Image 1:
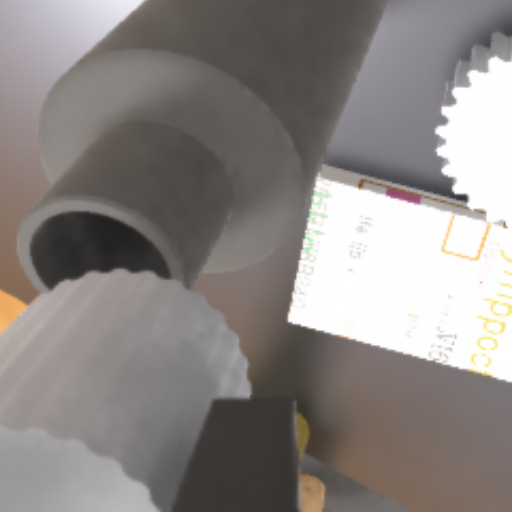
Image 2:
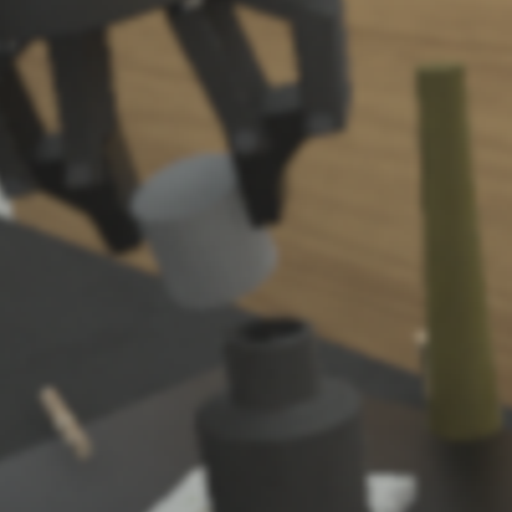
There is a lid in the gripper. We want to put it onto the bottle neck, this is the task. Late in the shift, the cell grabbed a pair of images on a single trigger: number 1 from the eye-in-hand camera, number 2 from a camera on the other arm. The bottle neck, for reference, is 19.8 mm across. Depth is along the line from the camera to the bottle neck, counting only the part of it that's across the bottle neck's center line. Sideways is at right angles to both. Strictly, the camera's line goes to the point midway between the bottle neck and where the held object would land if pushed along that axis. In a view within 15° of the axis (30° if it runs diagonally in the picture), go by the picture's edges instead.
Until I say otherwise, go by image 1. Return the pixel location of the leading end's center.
[123, 389]

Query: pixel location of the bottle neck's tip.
[100, 268]

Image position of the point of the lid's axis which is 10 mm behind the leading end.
[79, 465]

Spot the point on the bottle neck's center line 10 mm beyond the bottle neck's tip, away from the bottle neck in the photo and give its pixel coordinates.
[47, 345]

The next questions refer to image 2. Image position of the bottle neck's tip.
[267, 329]

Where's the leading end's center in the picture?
[223, 272]

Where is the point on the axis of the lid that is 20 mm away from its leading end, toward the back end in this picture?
[189, 193]

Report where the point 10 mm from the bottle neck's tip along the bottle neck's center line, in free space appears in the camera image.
[262, 284]

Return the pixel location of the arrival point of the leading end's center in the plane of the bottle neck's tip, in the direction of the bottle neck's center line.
[229, 328]

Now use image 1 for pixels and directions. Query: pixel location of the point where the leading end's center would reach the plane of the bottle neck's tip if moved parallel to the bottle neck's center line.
[178, 289]

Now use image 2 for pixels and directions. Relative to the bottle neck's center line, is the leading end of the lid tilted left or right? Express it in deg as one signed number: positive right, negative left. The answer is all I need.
14

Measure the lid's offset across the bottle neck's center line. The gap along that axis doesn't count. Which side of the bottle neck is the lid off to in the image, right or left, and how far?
Left, 7.9 mm

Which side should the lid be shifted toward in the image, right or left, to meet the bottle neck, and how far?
Right, 7.9 mm

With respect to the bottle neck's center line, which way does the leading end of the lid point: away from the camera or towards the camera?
away

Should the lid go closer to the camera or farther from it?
Closer

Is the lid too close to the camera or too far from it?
Too far
